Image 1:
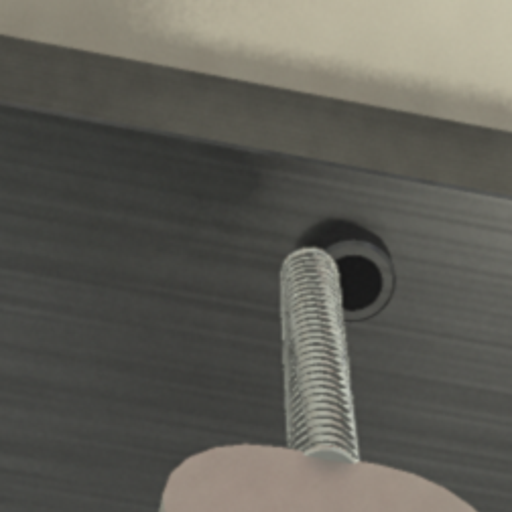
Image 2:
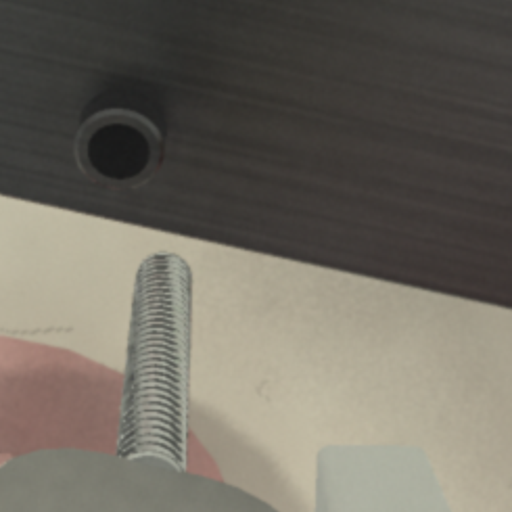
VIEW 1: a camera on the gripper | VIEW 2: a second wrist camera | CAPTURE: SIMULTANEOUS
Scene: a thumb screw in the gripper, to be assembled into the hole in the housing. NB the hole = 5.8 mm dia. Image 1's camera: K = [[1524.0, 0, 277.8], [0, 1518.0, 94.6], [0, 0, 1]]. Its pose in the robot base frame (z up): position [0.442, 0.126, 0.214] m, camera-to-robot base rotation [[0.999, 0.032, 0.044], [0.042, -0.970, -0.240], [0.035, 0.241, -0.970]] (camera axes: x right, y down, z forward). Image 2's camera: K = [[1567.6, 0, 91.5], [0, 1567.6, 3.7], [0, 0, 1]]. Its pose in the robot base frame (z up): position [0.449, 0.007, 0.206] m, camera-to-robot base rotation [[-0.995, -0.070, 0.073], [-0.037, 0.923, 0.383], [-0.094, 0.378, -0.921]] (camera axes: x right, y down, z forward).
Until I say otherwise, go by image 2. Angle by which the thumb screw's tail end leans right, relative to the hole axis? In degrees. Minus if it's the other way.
0
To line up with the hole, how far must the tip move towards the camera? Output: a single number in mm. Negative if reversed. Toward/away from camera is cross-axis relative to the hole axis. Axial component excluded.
5
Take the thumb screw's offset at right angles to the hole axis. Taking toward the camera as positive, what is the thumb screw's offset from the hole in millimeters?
-5 mm
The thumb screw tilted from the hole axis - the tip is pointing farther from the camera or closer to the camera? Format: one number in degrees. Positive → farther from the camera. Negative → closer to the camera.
6
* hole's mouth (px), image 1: (352, 283)
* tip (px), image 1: (308, 271)
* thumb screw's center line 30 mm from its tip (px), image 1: (324, 470)
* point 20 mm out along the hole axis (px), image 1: (372, 371)
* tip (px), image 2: (164, 276)
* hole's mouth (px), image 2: (118, 151)
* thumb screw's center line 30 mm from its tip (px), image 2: (149, 477)
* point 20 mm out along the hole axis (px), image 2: (98, 268)
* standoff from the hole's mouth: 12 mm
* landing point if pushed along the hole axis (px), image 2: (170, 207)
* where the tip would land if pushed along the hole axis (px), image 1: (302, 227)
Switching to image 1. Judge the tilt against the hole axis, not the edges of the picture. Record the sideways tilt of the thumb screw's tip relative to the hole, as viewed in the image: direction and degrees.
Right, 2°
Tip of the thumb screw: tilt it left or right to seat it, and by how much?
Left by 2°
